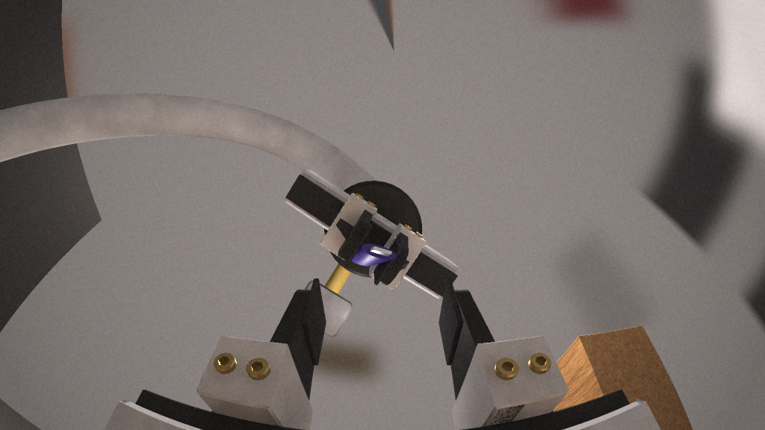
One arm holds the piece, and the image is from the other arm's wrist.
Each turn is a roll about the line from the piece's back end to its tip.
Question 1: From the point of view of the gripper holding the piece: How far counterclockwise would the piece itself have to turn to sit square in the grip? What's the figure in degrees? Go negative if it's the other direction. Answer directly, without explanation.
16
